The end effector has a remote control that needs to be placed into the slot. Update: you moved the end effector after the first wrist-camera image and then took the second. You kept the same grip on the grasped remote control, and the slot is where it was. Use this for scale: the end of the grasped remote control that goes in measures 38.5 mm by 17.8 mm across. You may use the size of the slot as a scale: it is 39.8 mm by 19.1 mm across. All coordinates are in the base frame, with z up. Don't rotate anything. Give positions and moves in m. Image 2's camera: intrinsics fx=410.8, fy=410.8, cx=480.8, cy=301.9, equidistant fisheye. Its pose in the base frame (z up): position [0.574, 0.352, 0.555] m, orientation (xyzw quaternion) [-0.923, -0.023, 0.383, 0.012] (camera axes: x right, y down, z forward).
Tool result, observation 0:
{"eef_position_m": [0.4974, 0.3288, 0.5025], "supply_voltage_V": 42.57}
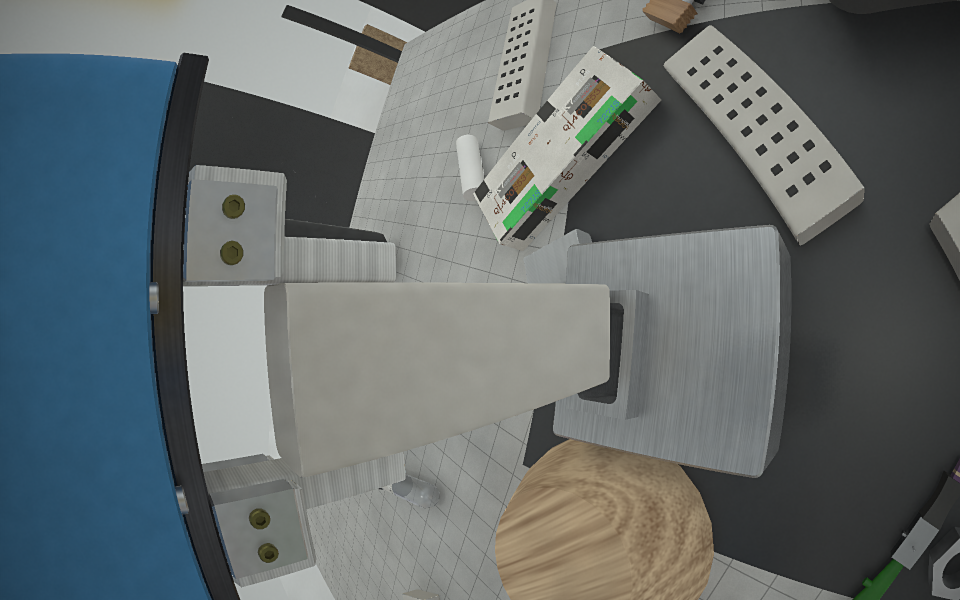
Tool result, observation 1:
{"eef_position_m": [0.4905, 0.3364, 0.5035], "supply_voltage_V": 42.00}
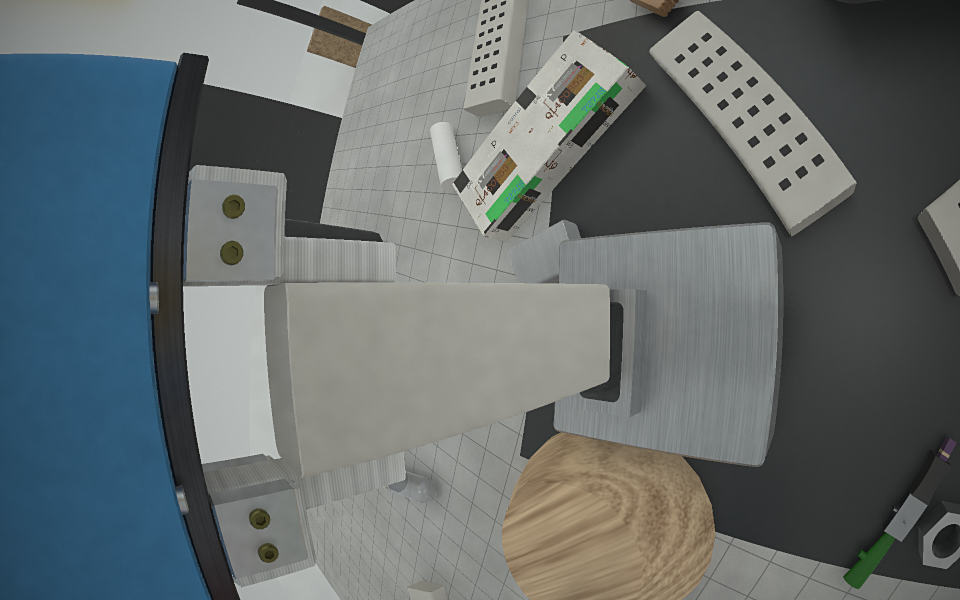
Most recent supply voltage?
42.00 V
